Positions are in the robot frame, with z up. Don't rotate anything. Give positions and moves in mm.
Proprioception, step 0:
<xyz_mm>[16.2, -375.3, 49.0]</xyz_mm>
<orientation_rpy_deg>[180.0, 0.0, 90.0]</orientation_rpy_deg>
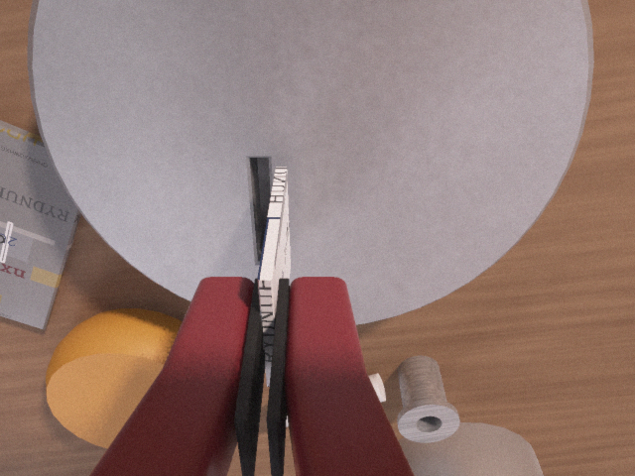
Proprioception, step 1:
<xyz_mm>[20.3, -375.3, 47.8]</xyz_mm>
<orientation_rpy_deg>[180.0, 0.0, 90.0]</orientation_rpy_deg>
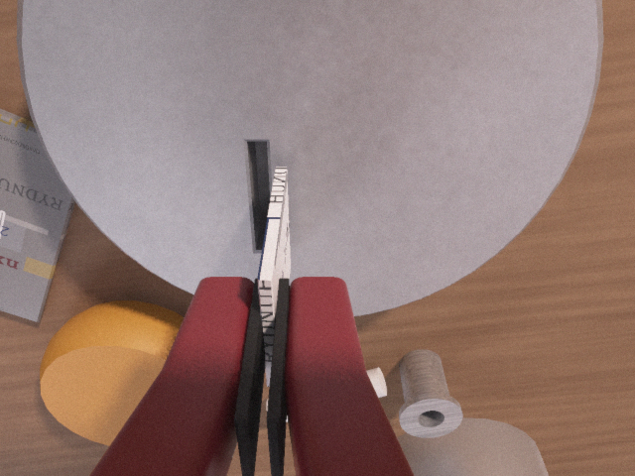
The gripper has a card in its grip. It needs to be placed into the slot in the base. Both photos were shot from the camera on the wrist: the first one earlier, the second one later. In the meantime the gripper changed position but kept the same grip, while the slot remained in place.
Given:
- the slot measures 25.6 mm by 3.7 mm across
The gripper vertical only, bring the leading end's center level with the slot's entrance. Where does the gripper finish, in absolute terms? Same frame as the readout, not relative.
[20.3, -375.3, 44.9]
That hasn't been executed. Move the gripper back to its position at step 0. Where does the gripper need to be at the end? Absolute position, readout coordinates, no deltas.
[16.2, -375.3, 49.0]
